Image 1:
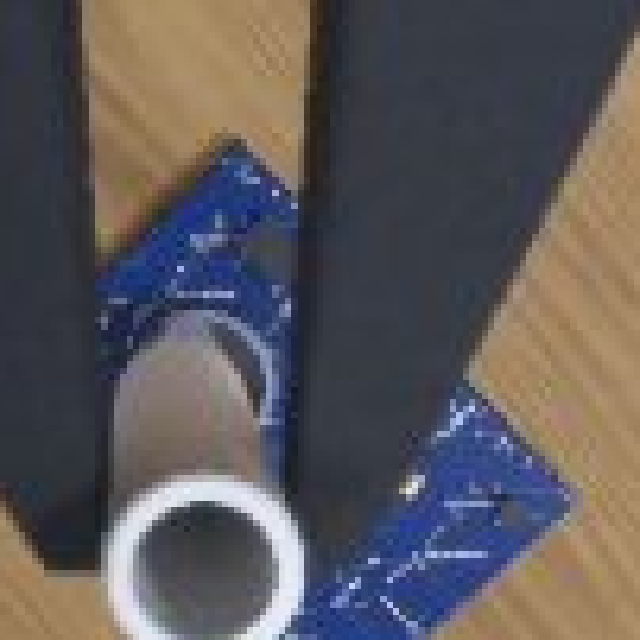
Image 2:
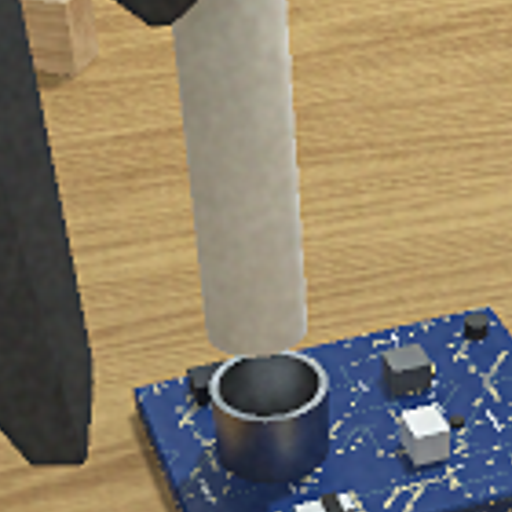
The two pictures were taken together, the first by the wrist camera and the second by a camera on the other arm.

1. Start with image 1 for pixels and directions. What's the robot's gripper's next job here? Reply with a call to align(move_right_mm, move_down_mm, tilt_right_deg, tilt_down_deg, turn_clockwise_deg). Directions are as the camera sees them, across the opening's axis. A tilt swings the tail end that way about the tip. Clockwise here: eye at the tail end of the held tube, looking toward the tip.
align(2.9, 0.0, -2, 2, 0)

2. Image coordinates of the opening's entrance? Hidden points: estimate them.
[201, 384]

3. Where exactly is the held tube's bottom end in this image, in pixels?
[180, 403]

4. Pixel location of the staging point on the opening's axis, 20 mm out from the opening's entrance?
[200, 410]

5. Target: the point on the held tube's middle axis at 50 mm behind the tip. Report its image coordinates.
[190, 469]

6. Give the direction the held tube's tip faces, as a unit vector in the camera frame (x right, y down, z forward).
[-0.03, -0.25, 0.97]

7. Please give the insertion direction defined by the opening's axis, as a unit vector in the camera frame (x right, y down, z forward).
[0.01, -0.29, 0.96]

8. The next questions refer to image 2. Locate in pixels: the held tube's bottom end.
[256, 328]

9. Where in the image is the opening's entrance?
[268, 384]

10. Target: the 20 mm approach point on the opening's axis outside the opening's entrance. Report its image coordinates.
[262, 300]

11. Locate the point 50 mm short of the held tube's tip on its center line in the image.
[235, 84]

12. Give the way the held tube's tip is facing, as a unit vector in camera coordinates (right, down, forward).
[0.05, 0.79, 0.62]

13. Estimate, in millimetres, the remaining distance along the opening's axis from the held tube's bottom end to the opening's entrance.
15.4 mm

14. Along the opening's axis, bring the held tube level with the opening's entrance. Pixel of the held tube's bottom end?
[261, 392]

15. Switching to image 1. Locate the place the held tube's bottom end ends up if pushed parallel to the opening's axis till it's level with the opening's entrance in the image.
[182, 384]

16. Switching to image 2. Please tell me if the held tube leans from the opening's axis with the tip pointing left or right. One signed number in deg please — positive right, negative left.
1

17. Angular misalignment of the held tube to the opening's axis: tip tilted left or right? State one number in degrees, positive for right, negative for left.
1
